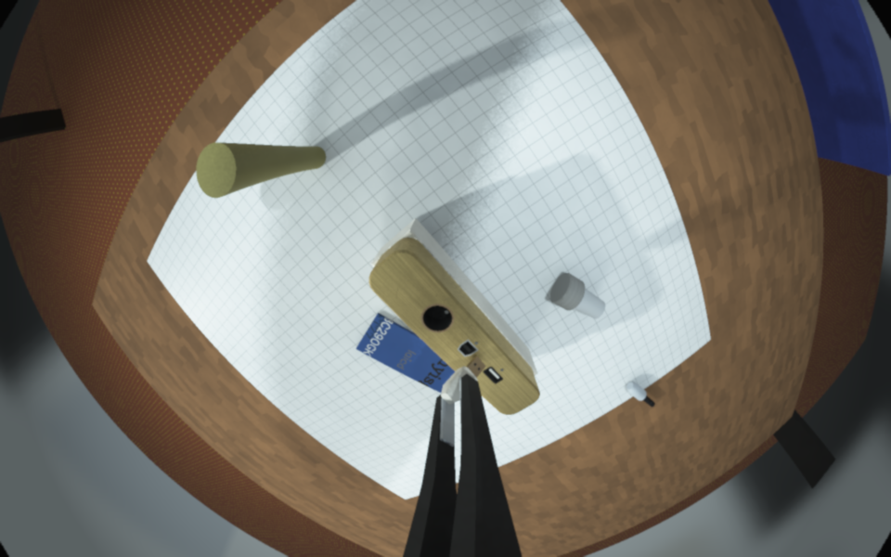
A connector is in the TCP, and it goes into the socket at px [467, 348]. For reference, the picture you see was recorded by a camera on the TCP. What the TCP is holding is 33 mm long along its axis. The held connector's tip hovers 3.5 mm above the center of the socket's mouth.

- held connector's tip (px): [478, 362]
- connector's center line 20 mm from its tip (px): [460, 383]
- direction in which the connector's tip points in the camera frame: [0.56, -0.43, 0.71]
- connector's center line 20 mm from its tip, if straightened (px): [480, 384]
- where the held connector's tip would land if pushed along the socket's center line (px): [477, 359]
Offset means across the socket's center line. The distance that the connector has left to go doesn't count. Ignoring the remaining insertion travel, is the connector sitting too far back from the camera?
Yes.
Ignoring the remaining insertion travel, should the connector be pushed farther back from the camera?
No.
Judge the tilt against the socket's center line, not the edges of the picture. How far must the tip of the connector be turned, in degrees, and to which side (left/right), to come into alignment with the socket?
34.0 degrees, left
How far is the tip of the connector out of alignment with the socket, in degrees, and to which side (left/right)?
34.0 degrees, right
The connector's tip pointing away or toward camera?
toward
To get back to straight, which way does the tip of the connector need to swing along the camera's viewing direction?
Away from the camera
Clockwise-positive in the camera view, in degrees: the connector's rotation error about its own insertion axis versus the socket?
-8.0°
